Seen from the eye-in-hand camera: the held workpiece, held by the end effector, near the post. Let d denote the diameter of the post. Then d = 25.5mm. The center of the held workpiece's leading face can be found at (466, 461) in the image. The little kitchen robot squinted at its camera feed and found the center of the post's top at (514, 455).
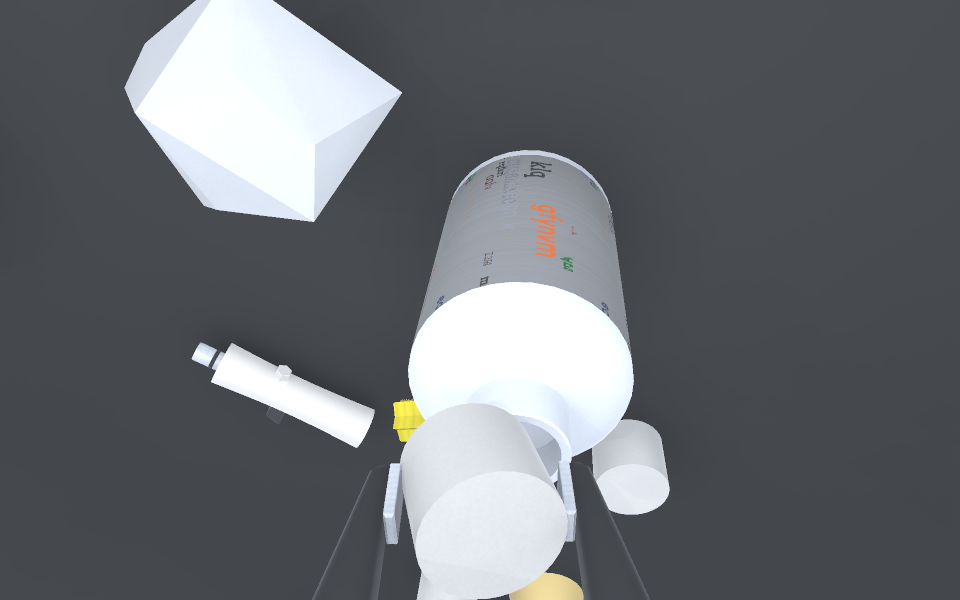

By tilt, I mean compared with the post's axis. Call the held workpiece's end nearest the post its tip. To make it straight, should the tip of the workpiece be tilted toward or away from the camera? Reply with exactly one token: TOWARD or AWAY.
TOWARD
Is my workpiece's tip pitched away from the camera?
Yes.
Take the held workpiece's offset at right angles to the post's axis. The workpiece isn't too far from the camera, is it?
No, it isn't.
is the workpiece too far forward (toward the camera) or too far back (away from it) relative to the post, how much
too far forward, 3 mm
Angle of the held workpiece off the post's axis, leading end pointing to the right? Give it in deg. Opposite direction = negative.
-17
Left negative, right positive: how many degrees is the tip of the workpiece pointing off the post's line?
-17°
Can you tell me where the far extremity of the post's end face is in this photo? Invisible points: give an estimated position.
(510, 491)
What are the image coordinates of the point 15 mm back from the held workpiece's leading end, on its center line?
(481, 504)
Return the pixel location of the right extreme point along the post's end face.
(569, 460)
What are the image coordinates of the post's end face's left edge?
(461, 449)
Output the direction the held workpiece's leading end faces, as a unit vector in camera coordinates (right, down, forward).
[-0.22, -0.37, 0.90]
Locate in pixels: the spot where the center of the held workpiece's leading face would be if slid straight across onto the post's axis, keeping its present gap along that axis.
(513, 477)
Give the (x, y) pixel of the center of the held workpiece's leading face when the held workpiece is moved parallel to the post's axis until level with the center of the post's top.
(469, 439)
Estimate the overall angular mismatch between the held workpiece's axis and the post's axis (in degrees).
21°
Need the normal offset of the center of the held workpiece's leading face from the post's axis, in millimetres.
11 mm
